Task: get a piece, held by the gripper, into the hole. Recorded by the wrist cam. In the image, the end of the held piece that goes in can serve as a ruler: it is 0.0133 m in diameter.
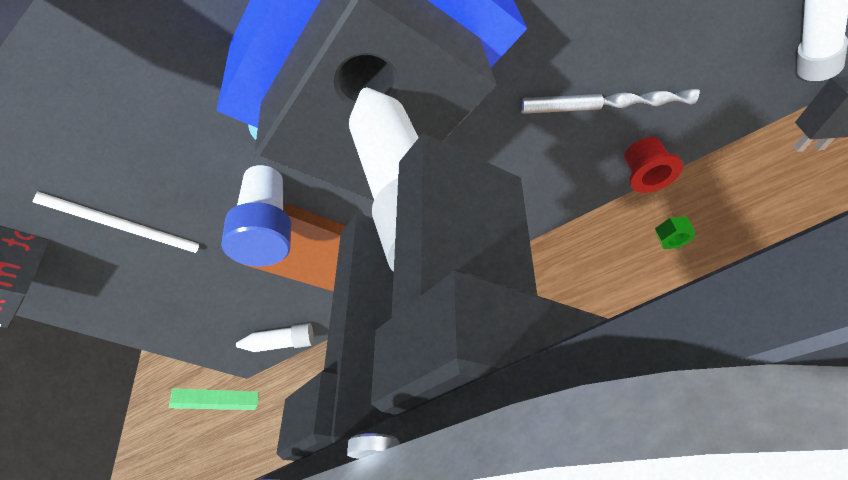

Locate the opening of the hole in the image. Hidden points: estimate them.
[366, 82]

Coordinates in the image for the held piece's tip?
[366, 93]

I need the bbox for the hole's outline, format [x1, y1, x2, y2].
[338, 57, 394, 106]

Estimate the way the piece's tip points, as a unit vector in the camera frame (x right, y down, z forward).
[-0.30, -0.72, 0.63]

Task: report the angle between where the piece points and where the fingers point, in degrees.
19

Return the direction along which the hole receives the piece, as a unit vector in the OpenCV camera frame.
[-0.13, -0.79, 0.60]

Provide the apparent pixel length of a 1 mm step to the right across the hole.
4.0

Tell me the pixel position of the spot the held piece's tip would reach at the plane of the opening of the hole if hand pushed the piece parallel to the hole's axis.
[365, 82]

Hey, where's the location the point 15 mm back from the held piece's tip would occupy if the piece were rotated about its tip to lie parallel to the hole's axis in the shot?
[370, 134]

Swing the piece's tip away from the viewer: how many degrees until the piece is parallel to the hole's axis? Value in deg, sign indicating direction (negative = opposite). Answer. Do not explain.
-4

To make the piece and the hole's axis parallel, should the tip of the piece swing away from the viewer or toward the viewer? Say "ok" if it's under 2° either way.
Toward

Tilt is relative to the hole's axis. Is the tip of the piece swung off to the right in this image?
No.

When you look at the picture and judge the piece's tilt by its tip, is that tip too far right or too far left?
The tip is too far left.

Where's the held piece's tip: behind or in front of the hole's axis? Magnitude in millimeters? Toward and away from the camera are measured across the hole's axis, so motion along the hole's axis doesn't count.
0.2 mm in front

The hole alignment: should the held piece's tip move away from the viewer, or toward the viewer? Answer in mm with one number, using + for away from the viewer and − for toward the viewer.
0.2
